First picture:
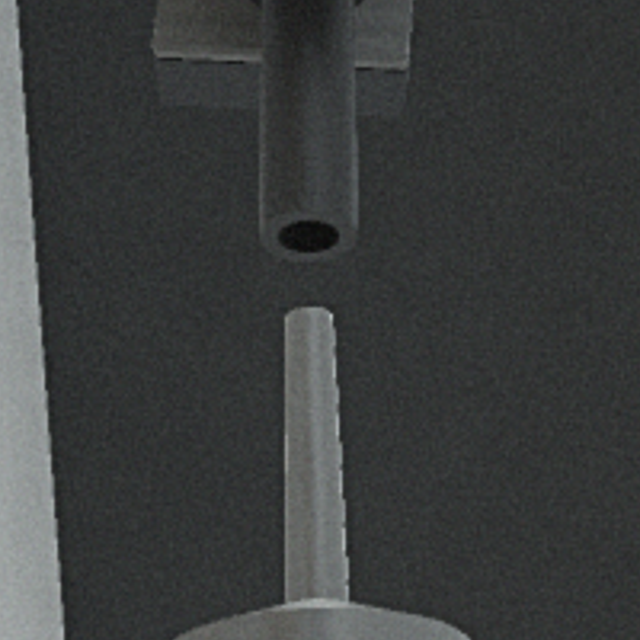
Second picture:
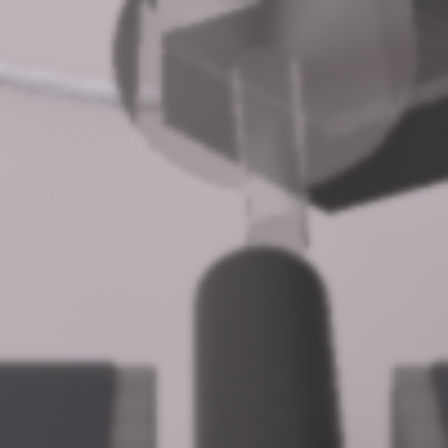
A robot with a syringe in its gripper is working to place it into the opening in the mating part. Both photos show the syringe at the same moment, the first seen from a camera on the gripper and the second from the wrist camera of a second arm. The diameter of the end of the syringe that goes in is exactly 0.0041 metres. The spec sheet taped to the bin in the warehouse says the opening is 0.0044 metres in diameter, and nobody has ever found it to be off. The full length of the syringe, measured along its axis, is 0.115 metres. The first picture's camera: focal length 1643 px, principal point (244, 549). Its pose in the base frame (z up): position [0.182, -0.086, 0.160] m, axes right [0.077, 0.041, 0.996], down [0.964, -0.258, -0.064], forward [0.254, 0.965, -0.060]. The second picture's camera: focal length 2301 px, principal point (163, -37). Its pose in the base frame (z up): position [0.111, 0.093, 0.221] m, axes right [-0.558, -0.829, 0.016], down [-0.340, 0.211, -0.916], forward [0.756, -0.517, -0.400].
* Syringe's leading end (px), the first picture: (309, 317)
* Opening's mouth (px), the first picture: (308, 236)
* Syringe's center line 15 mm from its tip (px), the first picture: (315, 522)
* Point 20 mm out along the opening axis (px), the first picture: (309, 500)
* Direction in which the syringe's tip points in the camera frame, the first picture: [-0.01, -0.94, 0.34]
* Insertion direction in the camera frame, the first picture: [0.01, -0.94, 0.34]
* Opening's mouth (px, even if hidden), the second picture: (261, 306)
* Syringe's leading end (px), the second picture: (277, 241)
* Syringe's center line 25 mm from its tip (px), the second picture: (264, 49)
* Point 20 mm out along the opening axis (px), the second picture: (253, 138)
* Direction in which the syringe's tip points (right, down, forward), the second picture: [-0.01, 0.37, -0.93]
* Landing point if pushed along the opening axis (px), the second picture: (282, 305)
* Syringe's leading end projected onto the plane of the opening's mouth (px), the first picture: (308, 229)
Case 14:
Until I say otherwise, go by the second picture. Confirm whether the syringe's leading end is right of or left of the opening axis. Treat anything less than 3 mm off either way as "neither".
neither
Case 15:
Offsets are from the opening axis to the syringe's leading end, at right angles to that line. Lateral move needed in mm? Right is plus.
-1.0 mm
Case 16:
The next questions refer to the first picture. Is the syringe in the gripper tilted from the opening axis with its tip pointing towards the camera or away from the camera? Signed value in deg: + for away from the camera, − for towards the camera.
0
